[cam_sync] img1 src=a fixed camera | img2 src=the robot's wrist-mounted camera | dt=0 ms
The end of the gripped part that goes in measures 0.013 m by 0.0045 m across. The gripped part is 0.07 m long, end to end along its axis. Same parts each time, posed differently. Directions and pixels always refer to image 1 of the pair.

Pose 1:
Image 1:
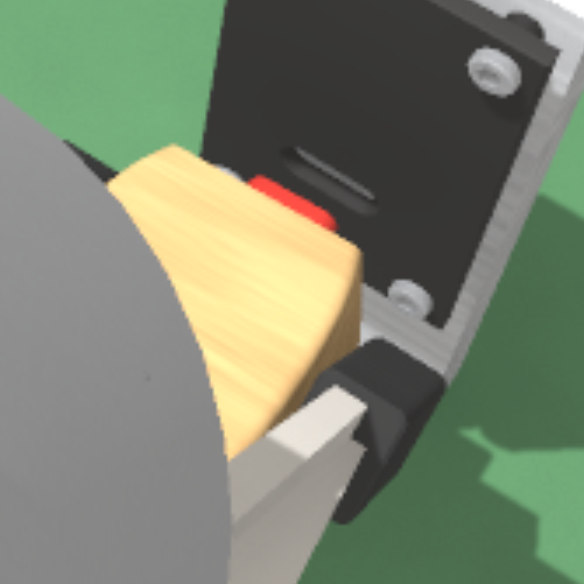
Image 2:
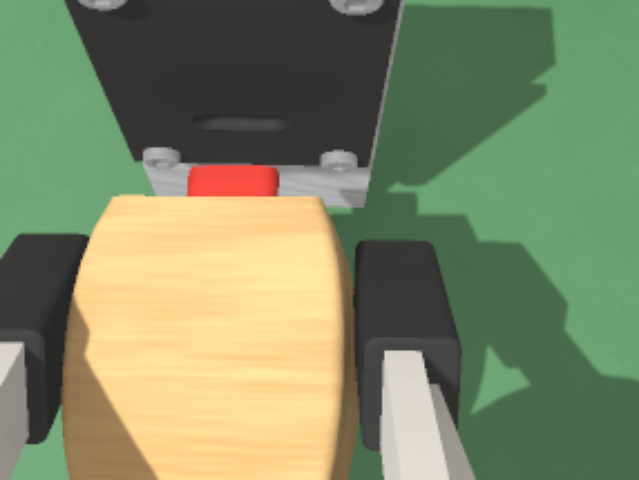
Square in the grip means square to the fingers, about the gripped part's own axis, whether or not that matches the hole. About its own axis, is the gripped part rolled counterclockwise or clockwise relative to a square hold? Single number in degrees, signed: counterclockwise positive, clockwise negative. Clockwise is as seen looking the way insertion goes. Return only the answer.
7
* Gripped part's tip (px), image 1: [295, 202]
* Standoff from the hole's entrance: 11.8 mm

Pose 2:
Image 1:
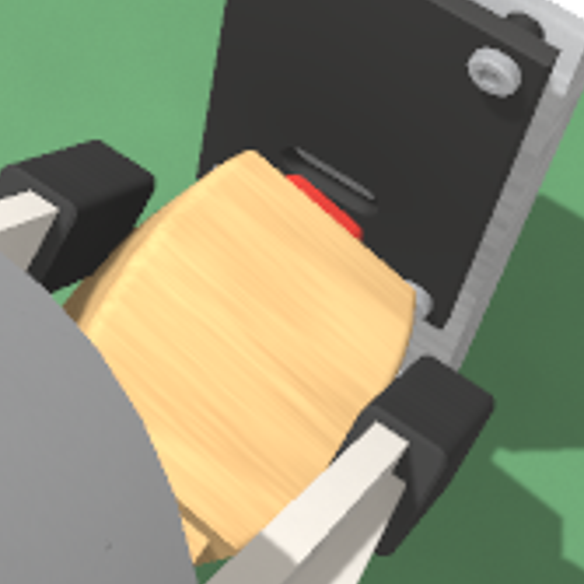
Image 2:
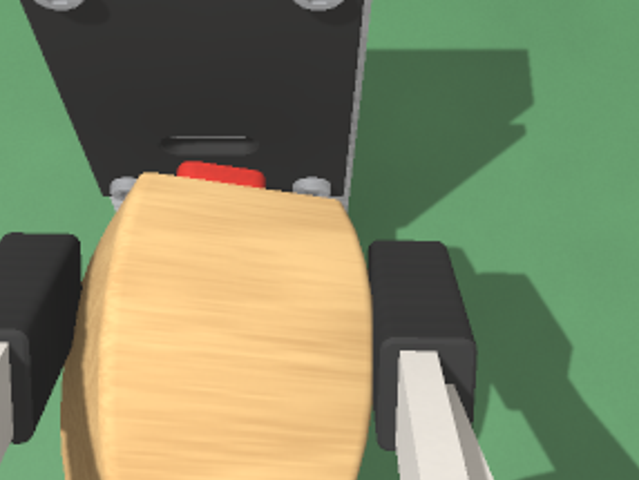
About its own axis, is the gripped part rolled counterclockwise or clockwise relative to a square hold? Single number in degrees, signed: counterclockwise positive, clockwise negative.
-20
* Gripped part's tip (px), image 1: [325, 205]
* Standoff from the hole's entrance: 7.3 mm

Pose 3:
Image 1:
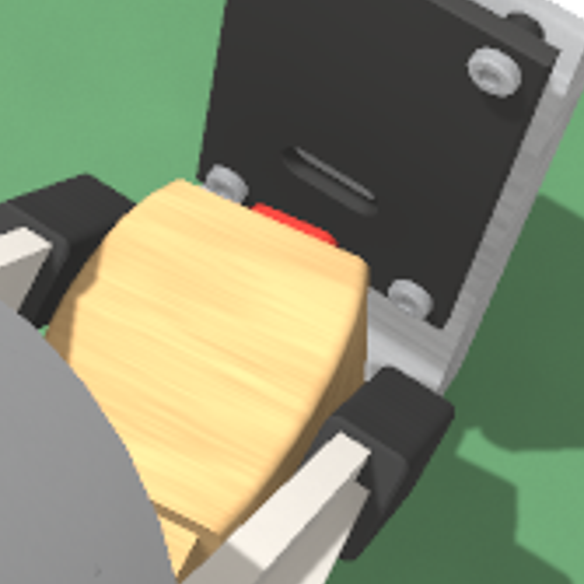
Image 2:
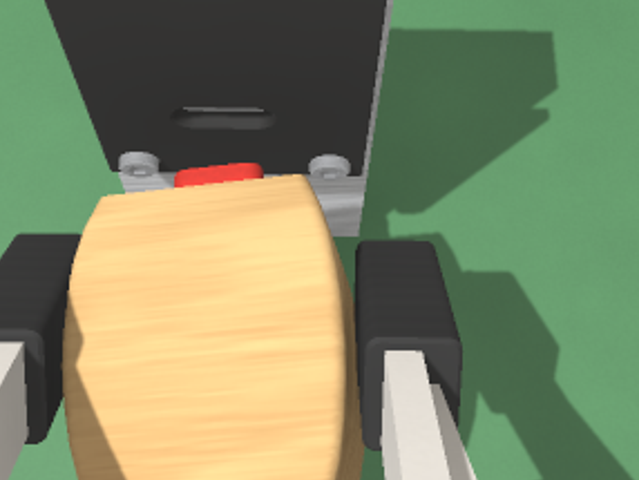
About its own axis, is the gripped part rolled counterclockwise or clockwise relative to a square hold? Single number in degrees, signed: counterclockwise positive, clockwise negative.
8
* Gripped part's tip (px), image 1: [295, 226]
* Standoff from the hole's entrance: 7.7 mm

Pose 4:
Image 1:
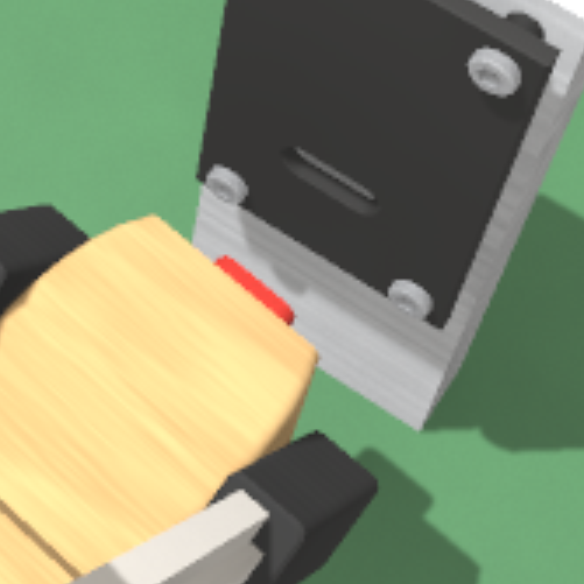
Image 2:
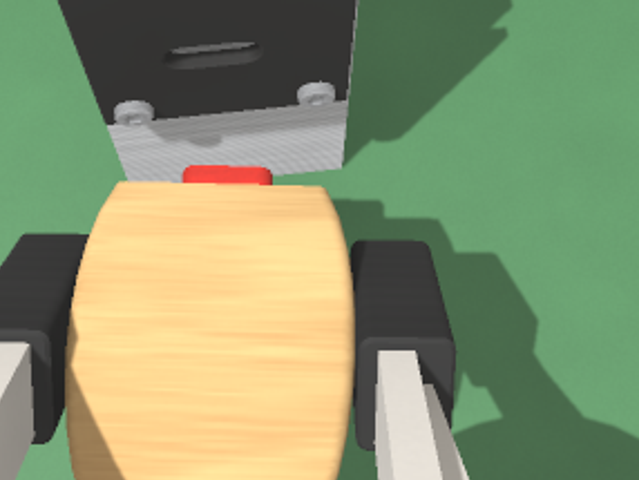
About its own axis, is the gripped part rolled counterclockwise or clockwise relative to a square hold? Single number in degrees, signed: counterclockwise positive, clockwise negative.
-1
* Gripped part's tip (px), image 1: [258, 287]
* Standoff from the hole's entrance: 19.2 mm
